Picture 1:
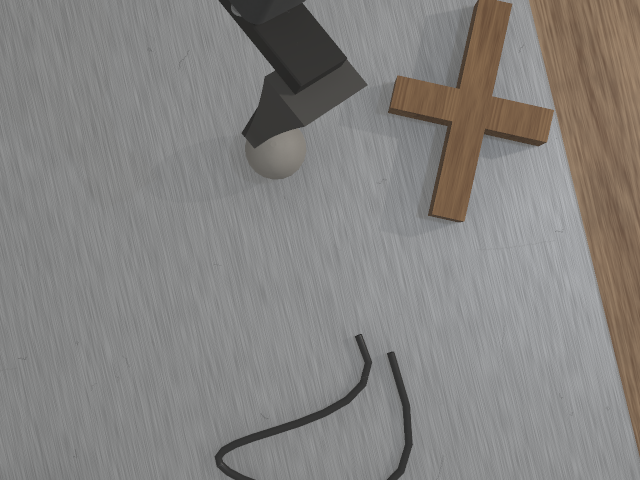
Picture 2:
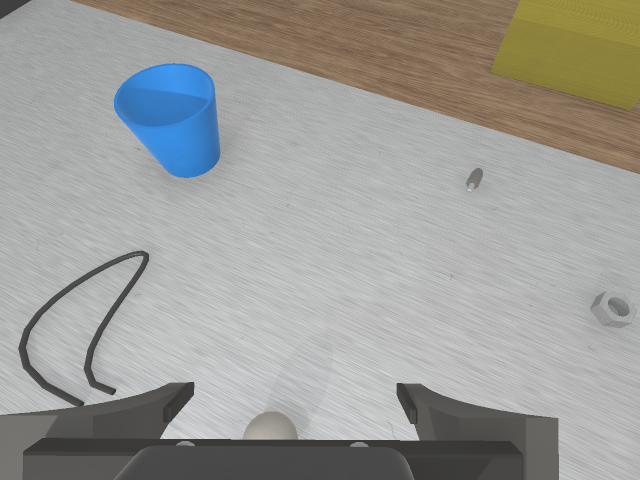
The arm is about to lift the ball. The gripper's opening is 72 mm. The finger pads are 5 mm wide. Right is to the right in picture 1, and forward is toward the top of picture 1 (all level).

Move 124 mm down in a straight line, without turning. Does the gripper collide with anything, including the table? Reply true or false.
false
